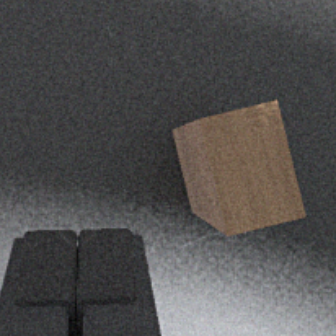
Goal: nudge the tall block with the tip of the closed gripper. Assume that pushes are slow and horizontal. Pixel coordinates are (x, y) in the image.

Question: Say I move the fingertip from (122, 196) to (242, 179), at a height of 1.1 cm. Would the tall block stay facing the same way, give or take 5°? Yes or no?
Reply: No
